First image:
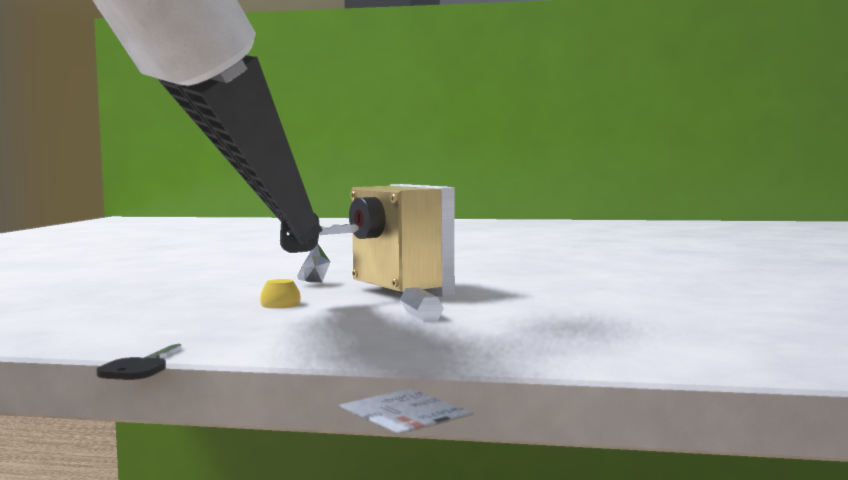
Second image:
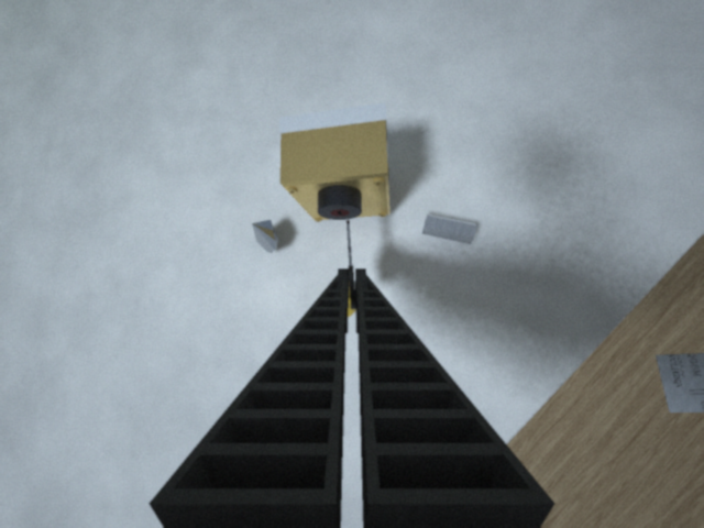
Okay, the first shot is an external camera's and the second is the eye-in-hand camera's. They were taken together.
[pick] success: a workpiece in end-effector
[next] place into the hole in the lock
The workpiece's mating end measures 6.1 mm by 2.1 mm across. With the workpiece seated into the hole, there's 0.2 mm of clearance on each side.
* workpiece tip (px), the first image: [357, 227]
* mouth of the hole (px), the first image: [358, 218]
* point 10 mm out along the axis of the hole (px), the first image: [345, 219]
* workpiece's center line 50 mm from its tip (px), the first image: [290, 232]
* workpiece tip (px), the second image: [347, 220]
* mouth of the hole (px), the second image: [339, 213]
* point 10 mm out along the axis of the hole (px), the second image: [340, 228]
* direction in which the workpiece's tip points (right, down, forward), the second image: [-0.06, -0.98, 0.17]
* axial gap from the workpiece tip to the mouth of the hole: 3.4 mm
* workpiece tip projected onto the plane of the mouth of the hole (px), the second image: [347, 215]
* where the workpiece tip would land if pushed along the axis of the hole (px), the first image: [362, 227]
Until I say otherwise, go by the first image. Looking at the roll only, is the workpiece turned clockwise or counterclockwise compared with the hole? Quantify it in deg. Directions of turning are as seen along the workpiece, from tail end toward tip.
Hard to tell from this view: somewhere between 20.0° clockwise and 8.0° counterclockwise. A closer look or another angle would help.
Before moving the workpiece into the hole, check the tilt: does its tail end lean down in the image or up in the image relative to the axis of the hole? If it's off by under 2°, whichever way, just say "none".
none
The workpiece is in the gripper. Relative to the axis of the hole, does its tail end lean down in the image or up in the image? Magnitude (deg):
down, 0.1°
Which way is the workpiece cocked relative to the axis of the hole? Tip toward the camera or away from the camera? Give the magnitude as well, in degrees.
away, 2.2°
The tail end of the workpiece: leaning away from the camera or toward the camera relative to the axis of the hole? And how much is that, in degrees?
toward, 2.2°
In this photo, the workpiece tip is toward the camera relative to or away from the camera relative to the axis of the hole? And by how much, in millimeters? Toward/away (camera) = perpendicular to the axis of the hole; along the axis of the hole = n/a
toward, 3.3 mm
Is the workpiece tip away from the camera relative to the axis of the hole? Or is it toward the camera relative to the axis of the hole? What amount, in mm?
toward, 3.3 mm
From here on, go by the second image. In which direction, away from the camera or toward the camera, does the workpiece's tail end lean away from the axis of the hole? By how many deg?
toward, 0.5°
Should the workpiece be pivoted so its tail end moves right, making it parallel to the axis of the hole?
no
